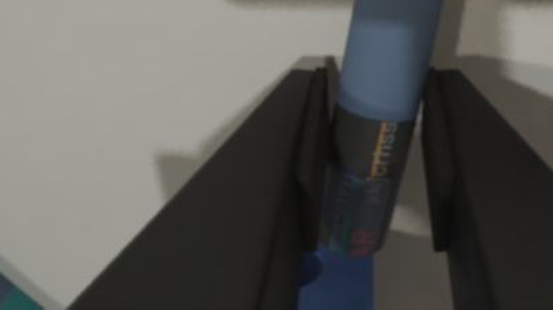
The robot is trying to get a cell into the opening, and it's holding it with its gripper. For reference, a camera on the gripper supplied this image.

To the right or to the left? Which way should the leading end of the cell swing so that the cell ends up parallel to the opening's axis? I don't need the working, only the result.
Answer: right

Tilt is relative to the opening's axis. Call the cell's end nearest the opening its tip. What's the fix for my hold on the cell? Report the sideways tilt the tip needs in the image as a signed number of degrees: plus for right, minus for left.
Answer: 6°

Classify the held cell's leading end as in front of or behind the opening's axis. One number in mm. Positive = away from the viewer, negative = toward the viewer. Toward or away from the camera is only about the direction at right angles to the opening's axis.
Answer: +1.4

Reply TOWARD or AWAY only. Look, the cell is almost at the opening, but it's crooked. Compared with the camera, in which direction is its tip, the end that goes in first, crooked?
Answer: TOWARD

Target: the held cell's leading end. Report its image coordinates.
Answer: (348, 234)

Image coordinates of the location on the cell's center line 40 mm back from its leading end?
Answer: (392, 33)

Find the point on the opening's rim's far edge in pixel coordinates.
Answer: (287, 237)

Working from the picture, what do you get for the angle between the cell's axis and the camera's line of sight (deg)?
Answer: 56°

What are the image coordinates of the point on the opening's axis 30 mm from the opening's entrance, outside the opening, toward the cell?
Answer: (288, 132)

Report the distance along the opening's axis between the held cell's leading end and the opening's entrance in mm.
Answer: 7.4 mm

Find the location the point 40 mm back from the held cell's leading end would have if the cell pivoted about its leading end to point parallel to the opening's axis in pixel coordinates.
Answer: (368, 38)

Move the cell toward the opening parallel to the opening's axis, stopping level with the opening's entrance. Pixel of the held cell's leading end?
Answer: (346, 261)

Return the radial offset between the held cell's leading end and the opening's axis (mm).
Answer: 11.8 mm
